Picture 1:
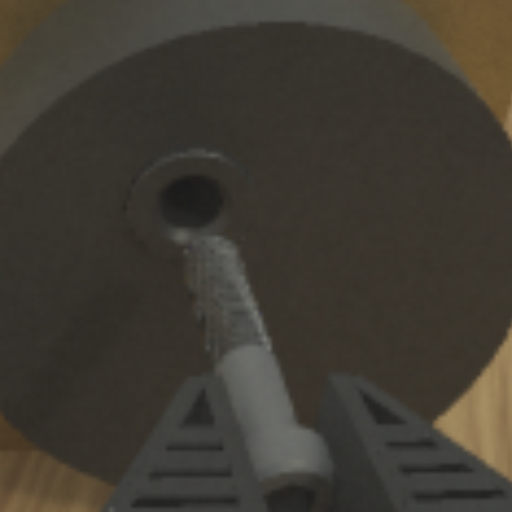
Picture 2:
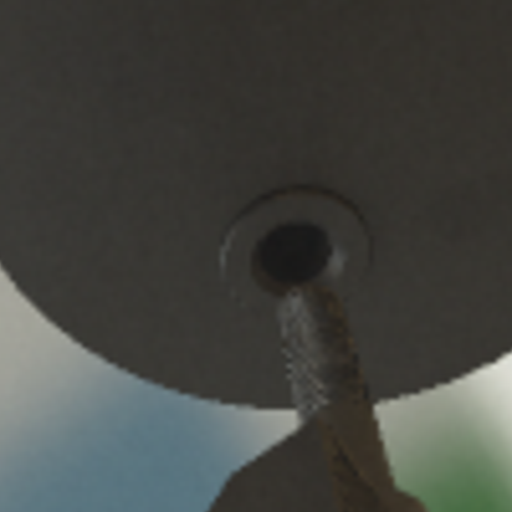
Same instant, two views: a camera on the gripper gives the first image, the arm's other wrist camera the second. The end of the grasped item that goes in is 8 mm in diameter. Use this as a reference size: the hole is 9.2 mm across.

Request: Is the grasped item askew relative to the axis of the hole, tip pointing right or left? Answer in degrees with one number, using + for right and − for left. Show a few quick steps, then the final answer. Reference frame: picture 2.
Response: Tip at (309, 312)
20 mm back along its center line: (337, 418)
If it were straight, that would be at (341, 425)
The difference has a component of 2.4 px left
At about 9.67 px/mm, that's 2.4 / 9.67 = 0.2 mm
Its tail end leans asin(0.2 / 20) = 1° that way, so its tip points right
So: +1
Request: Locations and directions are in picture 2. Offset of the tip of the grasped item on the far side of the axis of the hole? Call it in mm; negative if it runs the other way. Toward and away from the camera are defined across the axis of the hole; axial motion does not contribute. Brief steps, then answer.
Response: Picture 2: tip at (309, 312), hole at (297, 259)
Picture 1: tip at (210, 258), hole at (192, 209)
Let g be the gap along the axis, d the offset away from picture 2's camera, and s the offset to the right in picture 2
s ≈ -0.4 mm
In picture 2 it looks 6.2 mm out along the axis: 0.57 g + 0.82 d = 6.2
In picture 1 it looks 7.0 mm out along the axis: 0.57 g - 0.55 d + 0.61 s = 7.0
Solving: g = 12.0 mm, d = -0.8 mm
So: -0.8
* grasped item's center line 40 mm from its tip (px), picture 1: (278, 479)
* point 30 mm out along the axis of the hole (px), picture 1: (224, 345)
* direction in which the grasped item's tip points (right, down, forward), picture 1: [-0.06, -0.62, 0.78]
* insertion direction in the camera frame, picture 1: [-0.01, -0.61, 0.79]
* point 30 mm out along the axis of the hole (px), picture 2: (343, 417)
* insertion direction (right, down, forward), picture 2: [-0.01, -0.61, 0.79]
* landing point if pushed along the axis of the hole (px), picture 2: (293, 255)
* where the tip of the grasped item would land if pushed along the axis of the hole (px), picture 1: (198, 209)
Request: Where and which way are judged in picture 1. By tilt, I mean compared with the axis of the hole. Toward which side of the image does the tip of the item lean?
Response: Left
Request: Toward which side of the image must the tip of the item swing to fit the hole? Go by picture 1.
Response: Right
